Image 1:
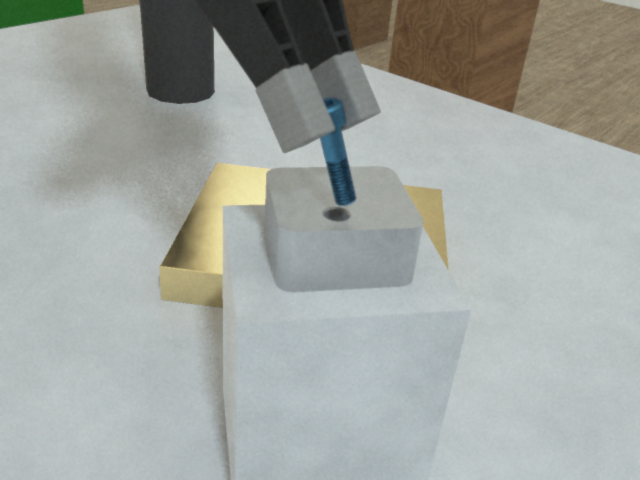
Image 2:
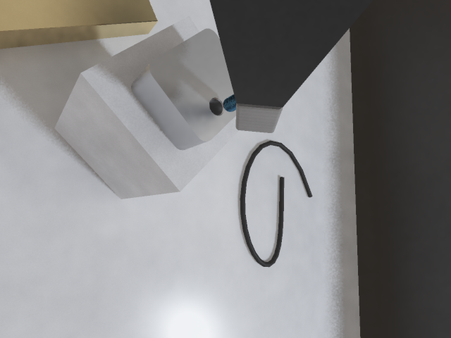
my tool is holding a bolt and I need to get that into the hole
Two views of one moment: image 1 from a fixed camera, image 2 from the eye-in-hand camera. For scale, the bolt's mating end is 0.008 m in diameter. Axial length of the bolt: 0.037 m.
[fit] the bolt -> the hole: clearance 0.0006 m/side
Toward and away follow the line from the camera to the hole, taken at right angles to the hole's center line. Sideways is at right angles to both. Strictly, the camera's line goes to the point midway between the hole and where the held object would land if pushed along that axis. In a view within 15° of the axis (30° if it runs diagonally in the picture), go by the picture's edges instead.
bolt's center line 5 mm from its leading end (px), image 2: x=233, y=103
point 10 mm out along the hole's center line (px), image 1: x=339, y=189
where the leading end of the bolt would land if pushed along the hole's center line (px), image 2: x=221, y=108

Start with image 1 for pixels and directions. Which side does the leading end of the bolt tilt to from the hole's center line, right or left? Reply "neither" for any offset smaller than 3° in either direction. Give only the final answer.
right

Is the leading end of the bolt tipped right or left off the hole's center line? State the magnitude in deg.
17° right
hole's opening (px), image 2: x=216, y=106
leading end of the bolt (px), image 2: x=229, y=104
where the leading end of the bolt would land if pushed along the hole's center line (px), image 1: x=344, y=217
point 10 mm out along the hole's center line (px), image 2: x=227, y=101

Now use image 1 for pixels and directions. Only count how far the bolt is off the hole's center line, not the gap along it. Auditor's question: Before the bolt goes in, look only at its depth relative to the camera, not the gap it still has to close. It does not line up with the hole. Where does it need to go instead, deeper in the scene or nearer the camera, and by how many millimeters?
Deeper in the scene, 2 mm

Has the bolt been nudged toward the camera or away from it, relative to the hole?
Toward it
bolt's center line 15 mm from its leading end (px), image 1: x=337, y=163
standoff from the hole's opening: 7 mm
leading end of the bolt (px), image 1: x=345, y=200
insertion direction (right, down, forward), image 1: [-0.08, 0.84, 0.54]
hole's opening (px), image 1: x=336, y=213

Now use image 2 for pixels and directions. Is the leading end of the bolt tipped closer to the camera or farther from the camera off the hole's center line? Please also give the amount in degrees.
17° farther

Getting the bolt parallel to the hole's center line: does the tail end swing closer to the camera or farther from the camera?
farther
